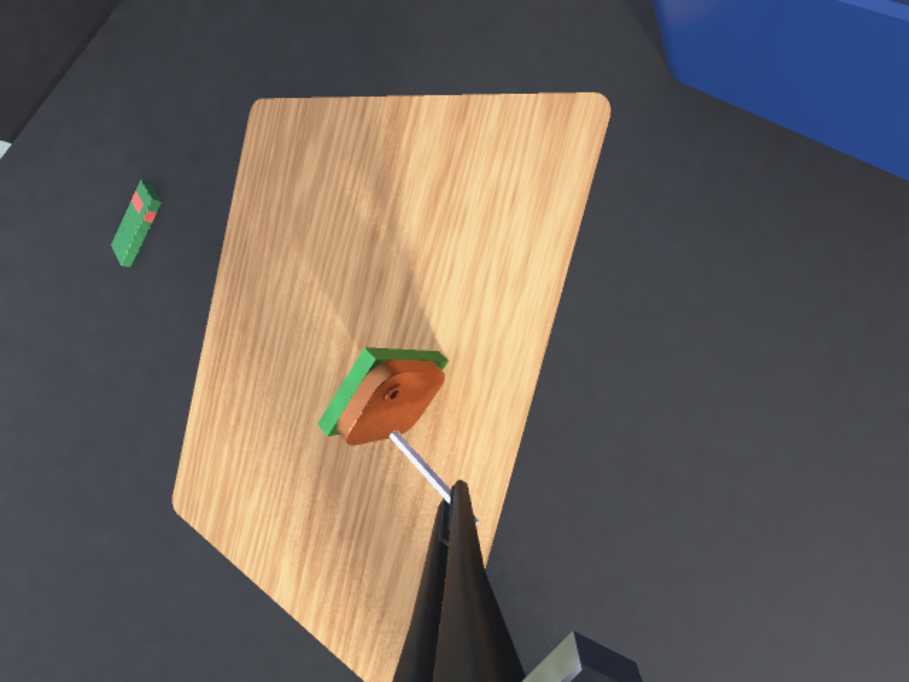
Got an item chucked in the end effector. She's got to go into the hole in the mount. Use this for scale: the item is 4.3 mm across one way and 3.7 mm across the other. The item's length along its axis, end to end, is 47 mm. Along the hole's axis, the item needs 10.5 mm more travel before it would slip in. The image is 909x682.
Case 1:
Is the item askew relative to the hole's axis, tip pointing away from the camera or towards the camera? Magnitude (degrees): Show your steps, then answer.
If it were straight, the item would be seen about 67° from end-on
It's seen about 70° from end-on
Its tail end leans 70 - 67 = 3° away from the camera, so its tip points towards the camera
=> towards, 3°
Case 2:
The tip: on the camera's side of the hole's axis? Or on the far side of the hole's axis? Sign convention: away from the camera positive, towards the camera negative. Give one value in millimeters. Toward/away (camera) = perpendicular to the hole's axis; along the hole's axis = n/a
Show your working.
Tip at [393, 433], hole at [394, 394]
Gap along the axis ≈ 10.5 mm
Pushed straight in, it lands at [377, 415]
Its miss has a component of 4.5 px away from the camera
Scale that way ≈ 1.1 px/mm
Offset = 4.5 / 1.1 = 4.1 mm
=> 4.1
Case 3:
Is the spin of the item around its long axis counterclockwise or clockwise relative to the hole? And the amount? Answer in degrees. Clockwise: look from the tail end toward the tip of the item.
Hard to tell from this view: probably between 15° clockwise and 44° counterclockwise. I'd look again from closer, or from another side.
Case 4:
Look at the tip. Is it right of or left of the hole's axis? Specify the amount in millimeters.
left, 10.4 mm
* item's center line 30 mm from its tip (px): [444, 490]
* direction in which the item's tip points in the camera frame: [-0.68, -0.62, 0.39]
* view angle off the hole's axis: 63°
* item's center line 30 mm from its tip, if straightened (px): [442, 490]
